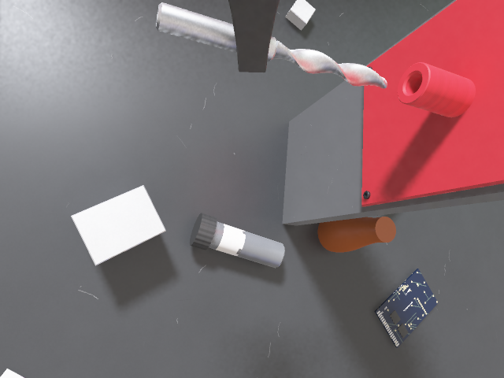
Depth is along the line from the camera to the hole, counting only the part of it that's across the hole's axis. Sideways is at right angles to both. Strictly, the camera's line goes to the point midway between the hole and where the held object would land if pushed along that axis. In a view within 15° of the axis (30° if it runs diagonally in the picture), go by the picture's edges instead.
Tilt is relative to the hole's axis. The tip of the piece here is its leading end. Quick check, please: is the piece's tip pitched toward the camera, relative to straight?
No

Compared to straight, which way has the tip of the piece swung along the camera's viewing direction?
Away from the camera

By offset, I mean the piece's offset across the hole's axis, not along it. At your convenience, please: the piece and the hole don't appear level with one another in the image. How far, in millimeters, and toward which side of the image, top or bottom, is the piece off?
Toward the bottom, 3.2 mm

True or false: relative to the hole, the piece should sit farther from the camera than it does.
False

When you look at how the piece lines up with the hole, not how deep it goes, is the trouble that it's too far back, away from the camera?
Yes

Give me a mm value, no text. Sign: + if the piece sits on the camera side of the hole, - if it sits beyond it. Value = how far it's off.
-3.7
